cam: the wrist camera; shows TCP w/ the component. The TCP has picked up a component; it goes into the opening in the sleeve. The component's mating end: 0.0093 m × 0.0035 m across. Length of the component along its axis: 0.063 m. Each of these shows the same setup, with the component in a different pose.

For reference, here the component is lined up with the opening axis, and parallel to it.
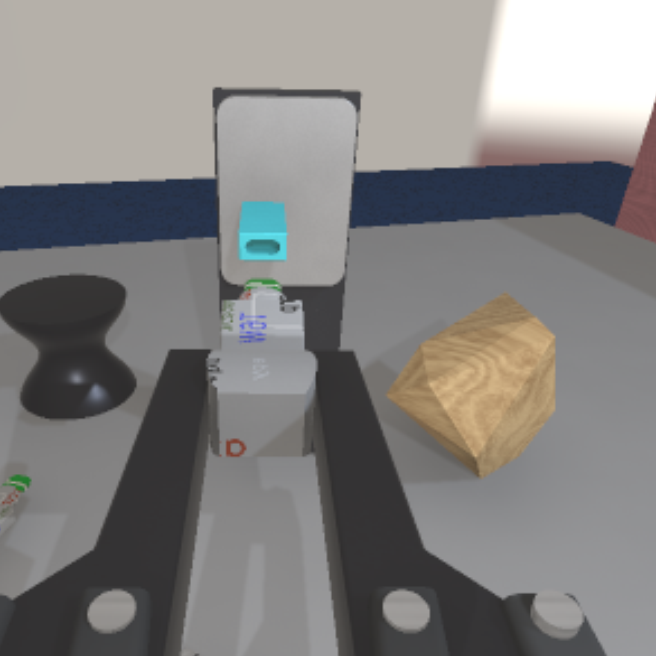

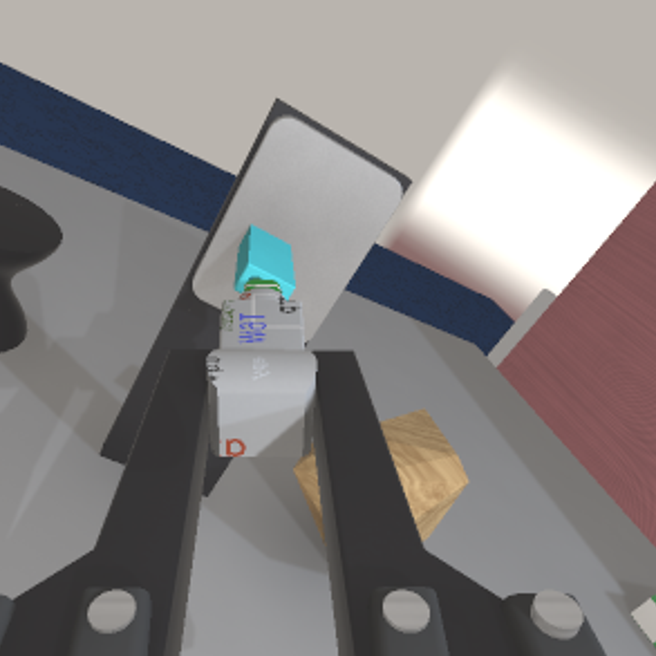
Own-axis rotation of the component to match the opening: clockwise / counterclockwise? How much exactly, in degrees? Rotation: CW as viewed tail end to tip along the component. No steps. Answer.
Clockwise, 28 deg
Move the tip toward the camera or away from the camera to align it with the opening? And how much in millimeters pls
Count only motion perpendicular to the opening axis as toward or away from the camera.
Away, 3.5 mm
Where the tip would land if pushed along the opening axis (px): [262, 276]
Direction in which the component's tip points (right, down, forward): [-0.02, -0.51, 0.86]

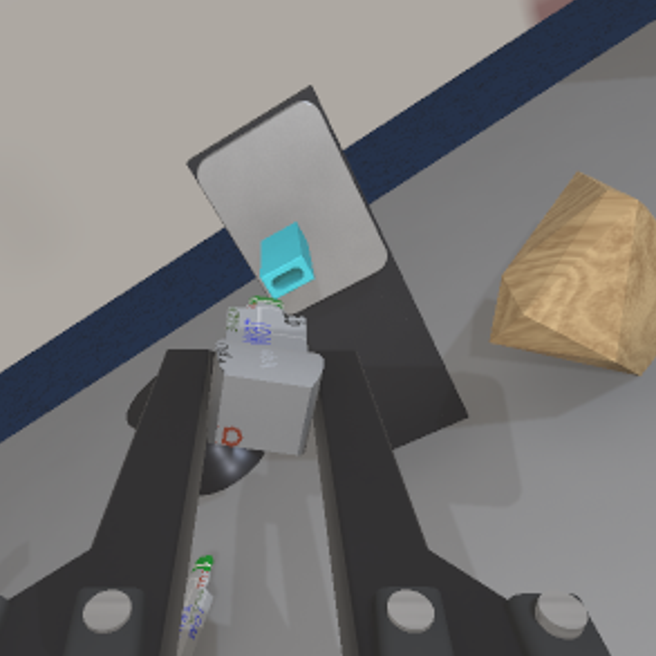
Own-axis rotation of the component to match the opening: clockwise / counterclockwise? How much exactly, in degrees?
Counterclockwise, 39 deg
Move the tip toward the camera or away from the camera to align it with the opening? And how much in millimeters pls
Away, 4.4 mm
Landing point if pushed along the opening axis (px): [265, 266]
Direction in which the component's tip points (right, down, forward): [0.00, -0.41, 0.91]

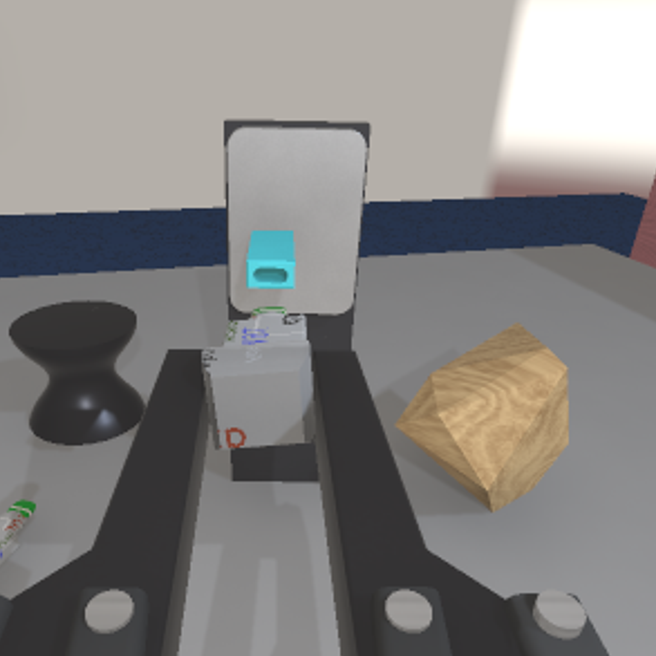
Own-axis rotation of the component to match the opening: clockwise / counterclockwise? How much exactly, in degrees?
Clockwise, 7 deg
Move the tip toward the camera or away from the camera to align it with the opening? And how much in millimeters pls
Toward, 1.7 mm
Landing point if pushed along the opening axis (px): [271, 280]
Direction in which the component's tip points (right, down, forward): [0.02, -0.36, 0.93]
